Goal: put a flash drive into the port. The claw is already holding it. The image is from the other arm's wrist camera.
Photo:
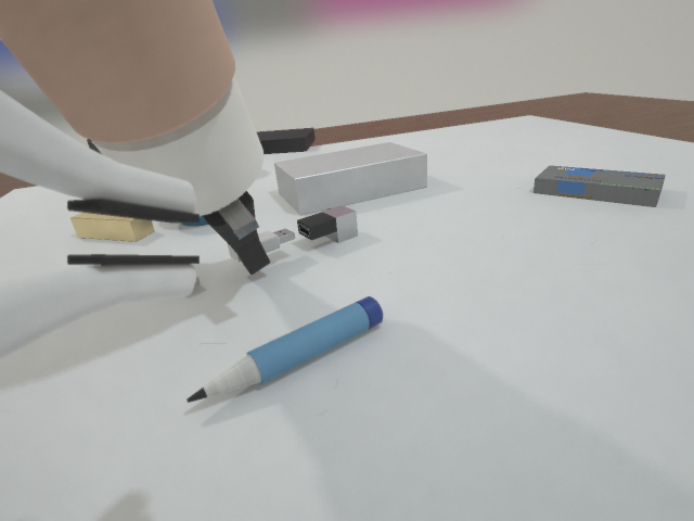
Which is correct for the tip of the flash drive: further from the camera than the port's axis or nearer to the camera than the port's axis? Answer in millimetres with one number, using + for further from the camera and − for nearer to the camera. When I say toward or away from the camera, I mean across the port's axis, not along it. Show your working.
Tip at (290, 233), port at (304, 230)
Gap along the axis ≈ 11.2 mm
Pushed straight in, it lands at (305, 228)
Its miss has a component of 1.3 px nearer to the camera
Scale that way ≈ 0.65 px/mm
Offset = 1.3 / 0.65 = 2.0 mm
=> -2.0

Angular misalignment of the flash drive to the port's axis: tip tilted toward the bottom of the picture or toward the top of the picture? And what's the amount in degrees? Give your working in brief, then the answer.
Tip at (290, 233)
30 mm back along its center line: (248, 248)
If it were straight, that would be at (248, 247)
The difference has a component of 0.6 px toward the bottom of the picture
At about 1.63 px/mm, that's 0.6 / 1.63 = 0.4 mm
Its back end leans asin(0.4 / 30) = 1° that way, so its tip points toward the top of the picture
=> up, 1 deg
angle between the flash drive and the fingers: 70 deg
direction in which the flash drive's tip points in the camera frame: [0.79, -0.33, 0.51]
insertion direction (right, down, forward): [0.81, -0.33, 0.49]
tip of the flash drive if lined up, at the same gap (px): (289, 235)
